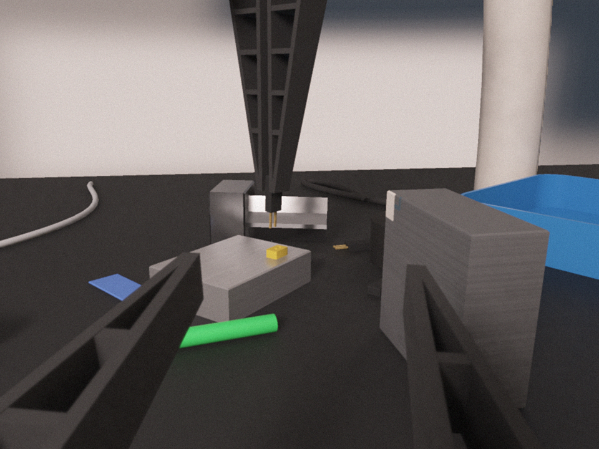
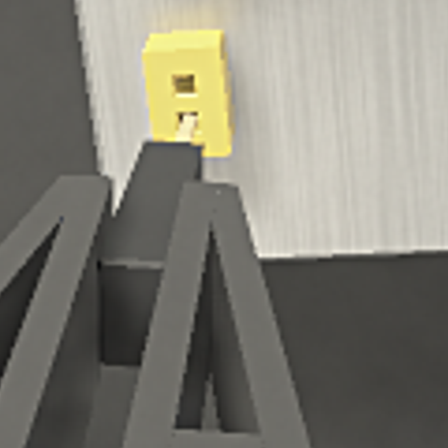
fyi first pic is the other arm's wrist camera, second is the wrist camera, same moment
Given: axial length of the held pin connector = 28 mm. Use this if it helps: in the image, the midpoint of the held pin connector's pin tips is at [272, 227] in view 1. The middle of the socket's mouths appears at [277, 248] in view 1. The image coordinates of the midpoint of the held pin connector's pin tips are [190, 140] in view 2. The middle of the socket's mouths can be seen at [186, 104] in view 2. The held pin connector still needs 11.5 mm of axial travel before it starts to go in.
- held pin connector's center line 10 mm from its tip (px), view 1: [273, 208]
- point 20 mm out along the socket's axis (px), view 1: [277, 211]
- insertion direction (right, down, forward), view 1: [-0.01, 0.96, 0.26]
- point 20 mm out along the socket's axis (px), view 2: [160, 205]
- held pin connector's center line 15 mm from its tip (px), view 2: [161, 226]
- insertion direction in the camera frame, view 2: [0.12, -0.37, 0.92]
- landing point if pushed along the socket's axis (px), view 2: [203, 86]
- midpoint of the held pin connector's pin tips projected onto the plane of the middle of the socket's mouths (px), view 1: [272, 248]
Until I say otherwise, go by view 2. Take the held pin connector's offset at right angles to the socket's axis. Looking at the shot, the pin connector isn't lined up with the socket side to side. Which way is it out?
Right
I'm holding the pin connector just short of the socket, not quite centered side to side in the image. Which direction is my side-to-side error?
Rightward.
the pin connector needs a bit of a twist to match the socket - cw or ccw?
ccw
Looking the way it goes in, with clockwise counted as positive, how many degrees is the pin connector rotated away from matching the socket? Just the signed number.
+7
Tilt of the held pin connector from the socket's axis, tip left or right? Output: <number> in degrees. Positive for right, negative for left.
2
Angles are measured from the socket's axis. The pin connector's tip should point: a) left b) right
a
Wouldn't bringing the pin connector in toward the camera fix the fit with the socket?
No
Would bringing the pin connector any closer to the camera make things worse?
Yes
